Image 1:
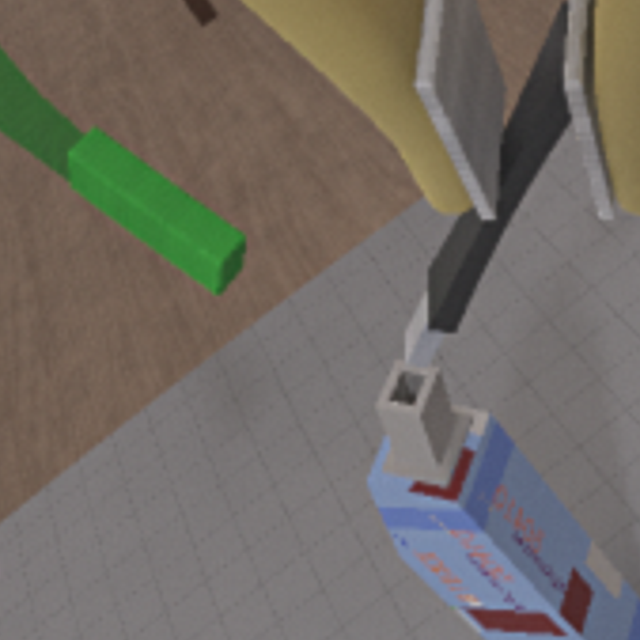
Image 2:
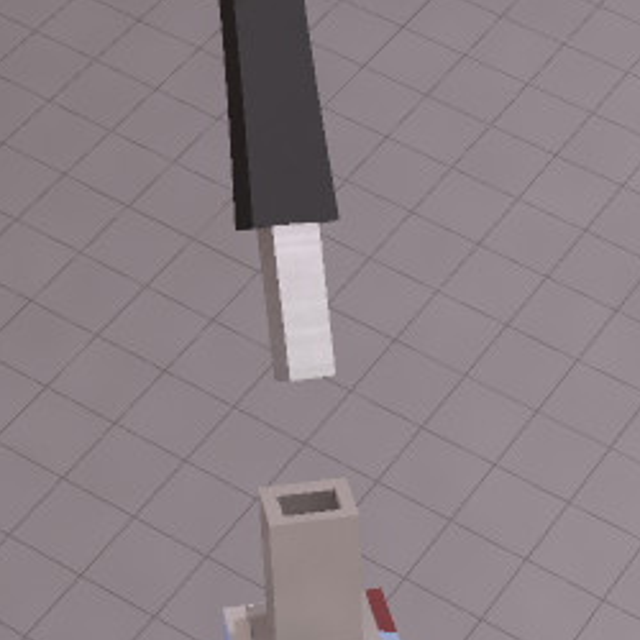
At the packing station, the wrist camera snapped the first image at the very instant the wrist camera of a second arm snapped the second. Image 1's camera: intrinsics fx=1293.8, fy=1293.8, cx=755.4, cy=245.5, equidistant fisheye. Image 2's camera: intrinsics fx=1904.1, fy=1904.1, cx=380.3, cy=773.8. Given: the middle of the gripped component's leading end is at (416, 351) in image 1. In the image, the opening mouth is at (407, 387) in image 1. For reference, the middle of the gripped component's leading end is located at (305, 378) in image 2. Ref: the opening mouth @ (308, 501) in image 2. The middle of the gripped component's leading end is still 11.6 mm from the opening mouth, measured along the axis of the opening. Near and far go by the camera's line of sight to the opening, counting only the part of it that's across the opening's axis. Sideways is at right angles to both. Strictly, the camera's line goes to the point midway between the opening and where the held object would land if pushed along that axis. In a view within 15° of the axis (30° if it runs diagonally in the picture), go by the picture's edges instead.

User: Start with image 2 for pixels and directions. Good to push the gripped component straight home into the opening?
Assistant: Not yet. Tilt the gripped component's tail end 4° right and 26° toward the camera, pivoting on its tip. Twist it 21° clockwise, as seen from its tail end. Shift the gripped component 4.3 mm toward the camera. Then slide it straight in.
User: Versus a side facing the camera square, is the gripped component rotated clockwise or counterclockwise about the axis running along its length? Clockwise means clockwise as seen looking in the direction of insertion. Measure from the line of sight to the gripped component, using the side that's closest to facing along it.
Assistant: Counterclockwise
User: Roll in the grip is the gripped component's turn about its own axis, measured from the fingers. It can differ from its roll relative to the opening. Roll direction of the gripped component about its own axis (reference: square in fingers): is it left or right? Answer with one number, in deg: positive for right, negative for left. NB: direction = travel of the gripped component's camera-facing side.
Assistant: 8
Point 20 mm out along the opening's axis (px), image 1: (380, 306)
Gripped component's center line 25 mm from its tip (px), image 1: (461, 263)
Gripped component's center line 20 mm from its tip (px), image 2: (281, 170)
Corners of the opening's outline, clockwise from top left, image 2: (276, 494), (332, 487), (340, 508), (283, 515)
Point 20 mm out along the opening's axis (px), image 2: (299, 321)
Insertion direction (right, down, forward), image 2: [0.02, 0.77, 0.64]
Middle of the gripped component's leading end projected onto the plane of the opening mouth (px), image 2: (309, 479)
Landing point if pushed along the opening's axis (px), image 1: (430, 396)
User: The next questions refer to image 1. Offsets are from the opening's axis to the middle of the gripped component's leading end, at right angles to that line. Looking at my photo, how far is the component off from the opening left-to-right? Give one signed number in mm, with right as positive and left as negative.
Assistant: +2.9 mm
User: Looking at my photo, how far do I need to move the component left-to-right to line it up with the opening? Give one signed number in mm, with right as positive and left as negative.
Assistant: -2.9 mm
